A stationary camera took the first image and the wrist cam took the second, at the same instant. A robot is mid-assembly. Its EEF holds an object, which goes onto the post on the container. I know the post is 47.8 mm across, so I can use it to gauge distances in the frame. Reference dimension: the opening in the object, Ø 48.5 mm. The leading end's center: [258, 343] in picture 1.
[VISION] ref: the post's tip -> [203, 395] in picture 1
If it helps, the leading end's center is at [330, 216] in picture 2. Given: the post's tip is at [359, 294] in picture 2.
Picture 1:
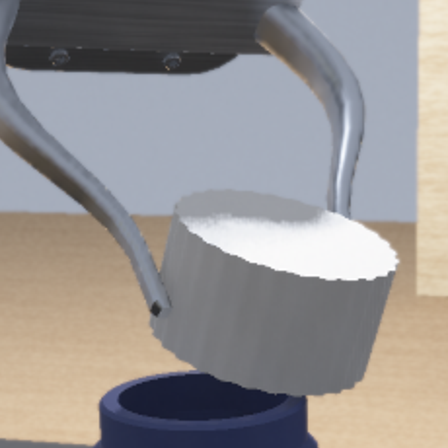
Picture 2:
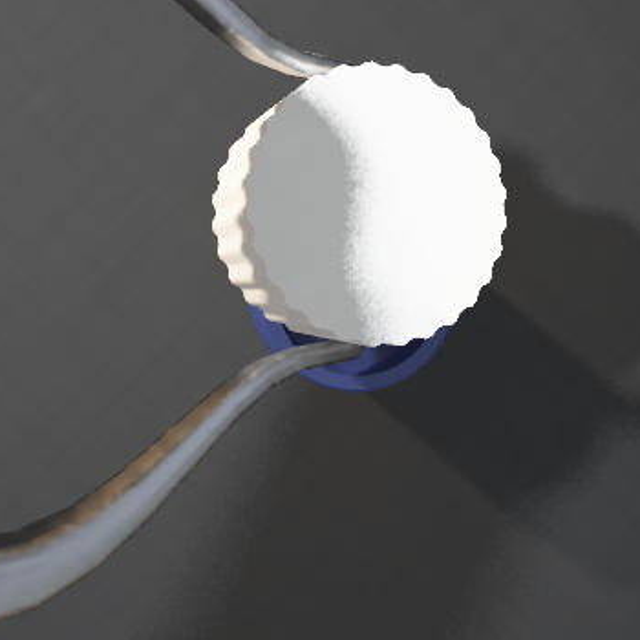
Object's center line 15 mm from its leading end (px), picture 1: [273, 286]
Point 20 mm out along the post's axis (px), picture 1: [200, 310]
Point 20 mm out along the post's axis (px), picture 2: [373, 310]
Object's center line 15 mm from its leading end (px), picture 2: [356, 210]
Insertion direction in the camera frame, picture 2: [-0.10, -0.09, 0.99]
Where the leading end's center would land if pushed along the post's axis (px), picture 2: [326, 214]
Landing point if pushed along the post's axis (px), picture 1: [258, 376]
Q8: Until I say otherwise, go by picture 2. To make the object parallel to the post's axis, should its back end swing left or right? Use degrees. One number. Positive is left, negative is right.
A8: +15
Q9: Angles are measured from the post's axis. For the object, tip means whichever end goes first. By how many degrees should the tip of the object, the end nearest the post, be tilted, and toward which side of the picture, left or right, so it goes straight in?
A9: 15° to the right
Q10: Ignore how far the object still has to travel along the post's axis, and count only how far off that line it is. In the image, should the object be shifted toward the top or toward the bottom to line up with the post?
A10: Toward the bottom
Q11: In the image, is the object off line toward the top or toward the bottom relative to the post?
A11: Toward the top
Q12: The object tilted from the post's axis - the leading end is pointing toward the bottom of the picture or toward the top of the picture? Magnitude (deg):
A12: Down, 8 deg
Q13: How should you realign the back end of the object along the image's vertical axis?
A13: Tilt it down
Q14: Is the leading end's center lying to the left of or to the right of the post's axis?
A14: Left
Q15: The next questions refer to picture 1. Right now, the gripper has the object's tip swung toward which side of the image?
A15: Left
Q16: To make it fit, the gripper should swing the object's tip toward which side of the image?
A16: Right
